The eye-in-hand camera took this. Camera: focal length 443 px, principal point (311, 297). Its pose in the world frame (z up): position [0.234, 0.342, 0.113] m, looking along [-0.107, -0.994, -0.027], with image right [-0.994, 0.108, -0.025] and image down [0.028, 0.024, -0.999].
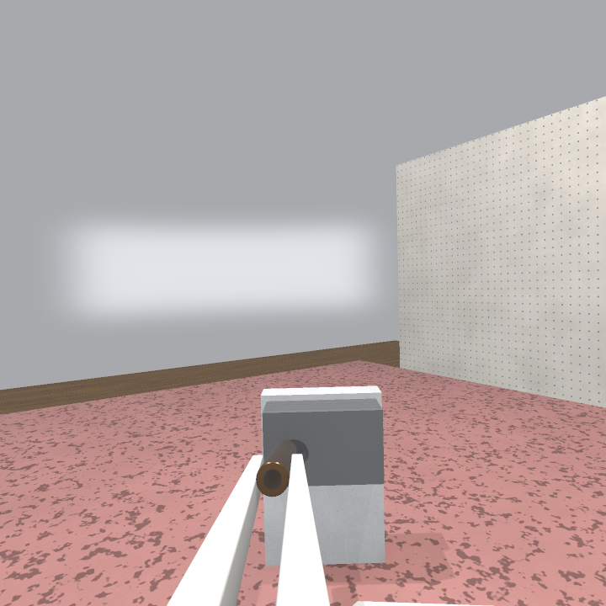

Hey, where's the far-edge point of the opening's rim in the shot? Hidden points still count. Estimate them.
(292, 468)
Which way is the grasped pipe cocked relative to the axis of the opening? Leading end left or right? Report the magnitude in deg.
right, 2.1°
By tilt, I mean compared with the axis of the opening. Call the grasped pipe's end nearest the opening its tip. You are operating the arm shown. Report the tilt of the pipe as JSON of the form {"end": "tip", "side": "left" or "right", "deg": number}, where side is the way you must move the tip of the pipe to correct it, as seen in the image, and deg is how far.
{"end": "tip", "side": "left", "deg": 2.1}
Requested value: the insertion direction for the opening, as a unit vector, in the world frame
[-0.10, -0.99, 0.00]
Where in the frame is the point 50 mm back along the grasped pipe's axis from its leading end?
(275, 472)
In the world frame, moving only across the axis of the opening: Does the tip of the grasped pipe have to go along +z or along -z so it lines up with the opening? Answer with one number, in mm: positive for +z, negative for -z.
-2.6
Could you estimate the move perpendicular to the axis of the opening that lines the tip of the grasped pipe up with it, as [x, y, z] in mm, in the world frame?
[-3.3, 0.3, -2.6]
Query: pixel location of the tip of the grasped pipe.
(285, 451)
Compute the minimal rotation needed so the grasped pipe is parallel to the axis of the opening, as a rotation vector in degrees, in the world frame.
[-14, 1, 0]
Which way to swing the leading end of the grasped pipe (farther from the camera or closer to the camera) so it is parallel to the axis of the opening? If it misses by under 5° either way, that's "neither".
closer
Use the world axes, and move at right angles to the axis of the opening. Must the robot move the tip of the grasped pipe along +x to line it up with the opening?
no
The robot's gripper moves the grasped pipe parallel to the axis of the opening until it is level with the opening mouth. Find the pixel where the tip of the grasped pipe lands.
(285, 448)
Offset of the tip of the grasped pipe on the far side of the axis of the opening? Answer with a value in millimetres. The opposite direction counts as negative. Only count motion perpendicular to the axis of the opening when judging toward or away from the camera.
-2.1
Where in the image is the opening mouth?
(293, 454)
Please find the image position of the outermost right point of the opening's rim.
(308, 455)
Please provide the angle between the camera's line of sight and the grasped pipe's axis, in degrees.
8.0°
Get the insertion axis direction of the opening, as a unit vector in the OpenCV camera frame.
[-0.01, -0.03, 1.00]
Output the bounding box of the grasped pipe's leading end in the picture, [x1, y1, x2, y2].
[274, 439, 296, 463]
